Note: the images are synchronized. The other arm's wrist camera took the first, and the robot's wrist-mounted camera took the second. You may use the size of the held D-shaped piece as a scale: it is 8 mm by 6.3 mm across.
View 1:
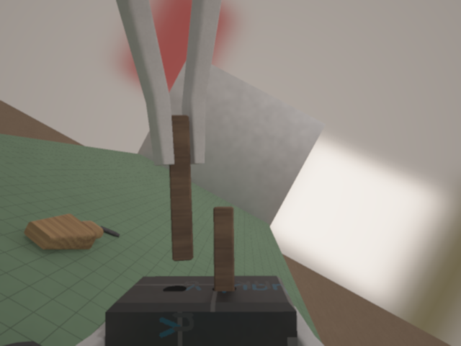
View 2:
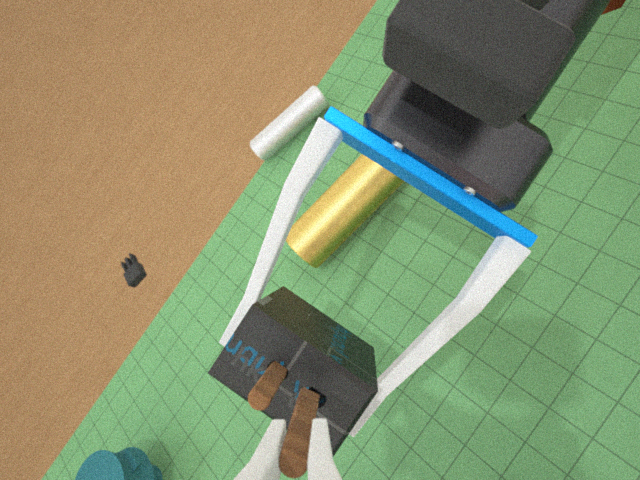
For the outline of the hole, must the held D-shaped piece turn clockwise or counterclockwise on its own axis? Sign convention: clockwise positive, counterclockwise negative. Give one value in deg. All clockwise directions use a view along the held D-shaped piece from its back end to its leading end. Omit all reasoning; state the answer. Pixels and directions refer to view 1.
7.6

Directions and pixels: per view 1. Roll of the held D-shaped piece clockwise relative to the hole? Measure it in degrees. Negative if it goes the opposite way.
-7.6

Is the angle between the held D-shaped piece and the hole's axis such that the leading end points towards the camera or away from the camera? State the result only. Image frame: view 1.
Away

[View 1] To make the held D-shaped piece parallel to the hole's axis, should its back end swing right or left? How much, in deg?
Right, 1.7°

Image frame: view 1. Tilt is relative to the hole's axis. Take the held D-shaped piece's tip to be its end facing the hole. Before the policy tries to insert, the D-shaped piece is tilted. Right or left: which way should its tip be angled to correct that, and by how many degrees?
Left, 1.7 degrees

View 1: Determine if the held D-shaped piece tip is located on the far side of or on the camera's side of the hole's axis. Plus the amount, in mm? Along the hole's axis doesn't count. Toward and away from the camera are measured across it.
Camera's side, 4.3 mm
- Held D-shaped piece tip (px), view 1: [182, 259]
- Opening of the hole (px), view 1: [174, 288]
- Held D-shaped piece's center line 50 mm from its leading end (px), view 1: [178, 126]
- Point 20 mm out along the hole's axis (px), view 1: [174, 236]
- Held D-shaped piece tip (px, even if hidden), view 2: [309, 395]
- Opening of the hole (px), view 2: [315, 397]
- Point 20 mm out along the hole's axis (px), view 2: [309, 418]
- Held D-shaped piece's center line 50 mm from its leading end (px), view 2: [294, 456]
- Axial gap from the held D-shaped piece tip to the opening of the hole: 12.0 mm
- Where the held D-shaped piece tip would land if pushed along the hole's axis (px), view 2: [312, 384]
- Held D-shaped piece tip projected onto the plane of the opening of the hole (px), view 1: [183, 292]

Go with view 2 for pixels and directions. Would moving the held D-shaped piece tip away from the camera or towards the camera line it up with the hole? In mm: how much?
Away, 4.5 mm

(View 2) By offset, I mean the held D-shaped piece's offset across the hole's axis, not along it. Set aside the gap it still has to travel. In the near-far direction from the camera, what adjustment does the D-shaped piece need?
Move it farther from the camera.
